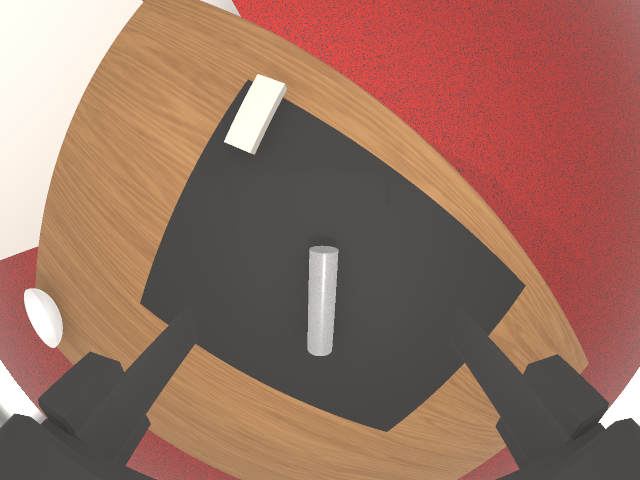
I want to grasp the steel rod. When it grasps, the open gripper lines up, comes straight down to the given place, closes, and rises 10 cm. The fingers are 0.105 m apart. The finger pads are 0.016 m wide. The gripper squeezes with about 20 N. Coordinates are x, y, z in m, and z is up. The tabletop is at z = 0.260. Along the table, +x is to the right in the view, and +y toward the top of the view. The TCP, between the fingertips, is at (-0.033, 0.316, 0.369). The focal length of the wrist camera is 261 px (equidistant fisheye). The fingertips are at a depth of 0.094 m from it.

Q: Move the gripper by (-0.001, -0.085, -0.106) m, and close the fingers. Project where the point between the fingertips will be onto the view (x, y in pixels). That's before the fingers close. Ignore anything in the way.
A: (322, 345)

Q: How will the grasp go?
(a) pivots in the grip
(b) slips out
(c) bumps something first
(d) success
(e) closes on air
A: d

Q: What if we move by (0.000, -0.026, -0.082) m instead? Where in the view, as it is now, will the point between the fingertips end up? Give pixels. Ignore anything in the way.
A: (324, 298)

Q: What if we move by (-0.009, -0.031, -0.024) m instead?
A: (306, 355)

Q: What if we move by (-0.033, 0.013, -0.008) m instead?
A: (241, 289)

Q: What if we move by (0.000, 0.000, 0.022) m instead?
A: (323, 370)
